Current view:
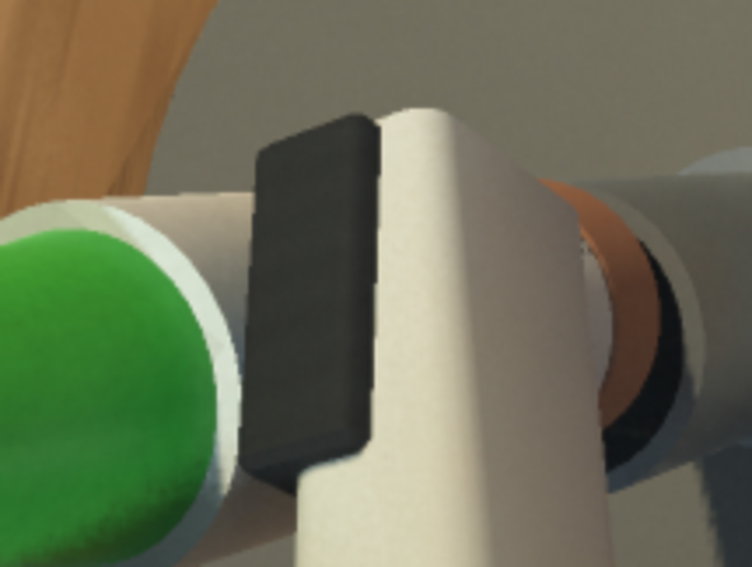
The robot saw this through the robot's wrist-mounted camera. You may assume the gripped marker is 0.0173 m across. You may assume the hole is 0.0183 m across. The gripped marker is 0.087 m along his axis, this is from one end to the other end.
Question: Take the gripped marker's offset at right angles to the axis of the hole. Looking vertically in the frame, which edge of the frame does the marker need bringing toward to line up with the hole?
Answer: The bottom edge
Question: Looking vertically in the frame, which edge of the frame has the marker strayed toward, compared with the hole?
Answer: The top edge
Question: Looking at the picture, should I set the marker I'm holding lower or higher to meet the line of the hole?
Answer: lower
